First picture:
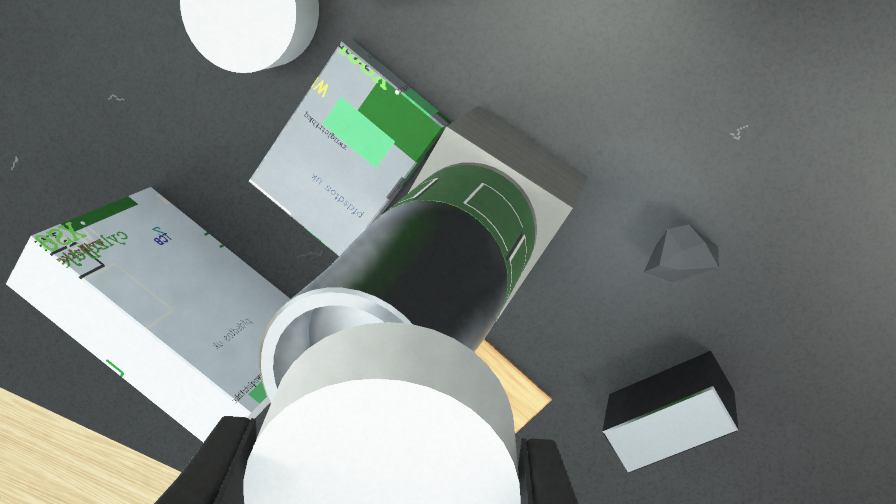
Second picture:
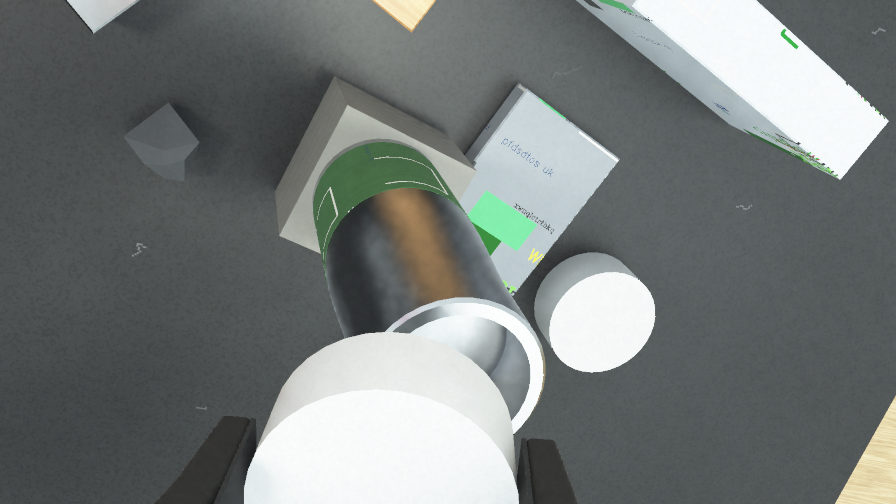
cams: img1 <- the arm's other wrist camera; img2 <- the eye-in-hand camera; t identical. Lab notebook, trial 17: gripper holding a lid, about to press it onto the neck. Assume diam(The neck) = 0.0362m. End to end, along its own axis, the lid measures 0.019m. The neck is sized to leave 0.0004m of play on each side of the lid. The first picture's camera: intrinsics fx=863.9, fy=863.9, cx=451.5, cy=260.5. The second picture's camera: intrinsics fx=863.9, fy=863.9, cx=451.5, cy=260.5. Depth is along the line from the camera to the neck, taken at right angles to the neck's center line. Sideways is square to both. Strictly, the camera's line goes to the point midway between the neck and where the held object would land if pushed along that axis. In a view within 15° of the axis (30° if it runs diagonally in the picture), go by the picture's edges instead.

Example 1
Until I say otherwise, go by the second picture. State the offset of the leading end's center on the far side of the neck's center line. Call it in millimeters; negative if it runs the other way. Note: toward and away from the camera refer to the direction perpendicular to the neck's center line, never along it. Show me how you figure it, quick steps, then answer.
The second picture: leading end at (391, 440), neck at (455, 385)
The first picture: leading end at (392, 432), neck at (345, 378)
Let g be the gap along the axis, d the offset away from the second picture's camera, and s the offset to the right in the second picture
s ≈ -13.8 mm
In the second picture it looks 4.3 mm out along the axis: 0.56 g + 0.83 d + 0.06 s = 4.3
In the first picture it looks 1.8 mm out along the axis: 0.56 g - 0.5 d + 0.66 s = 1.8
Solving: g = 15.6 mm, d = -4.3 mm
Final answer: -4.3

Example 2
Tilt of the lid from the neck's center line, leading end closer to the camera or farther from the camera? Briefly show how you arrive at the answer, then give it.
Leading end at (391, 440)
10 mm back along its center line: (386, 475)
If it were straight, that would be at (401, 477)
The difference has a component of 5.1 px closer to the camera
At about 5.07 px/mm, that's 5.1 / 5.07 = 1.0 mm
Its back end leans asin(1.0 / 10) = 6° that way, so its leading end points farther from the camera
Final answer: Farther

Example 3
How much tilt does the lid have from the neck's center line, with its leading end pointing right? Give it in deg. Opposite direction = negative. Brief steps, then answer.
Leading end at (391, 440)
10 mm back along its center line: (386, 475)
If it were straight, that would be at (401, 477)
The difference has a component of 13.6 px left
At about 6.36 px/mm, that's 13.6 / 6.36 = 2.1 mm
Its back end leans asin(2.1 / 10) = 12° that way, so its leading end points right
Final answer: 12

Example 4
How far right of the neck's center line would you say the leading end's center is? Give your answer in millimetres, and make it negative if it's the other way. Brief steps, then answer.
Leading end at (391, 440), neck at (455, 385)
Gap along the axis ≈ 15.6 mm
Pushed straight on, it lands at (379, 392)
Its miss has a component of 74.2 px left
Scale that way ≈ 5.36 px/mm
Offset = 74.2 / 5.36 = 13.8 mm
Final answer: -13.8
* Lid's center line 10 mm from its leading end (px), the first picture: (387, 466)
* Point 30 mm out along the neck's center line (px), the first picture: (275, 462)
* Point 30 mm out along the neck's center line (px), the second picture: (496, 484)
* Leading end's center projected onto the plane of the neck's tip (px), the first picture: (418, 390)
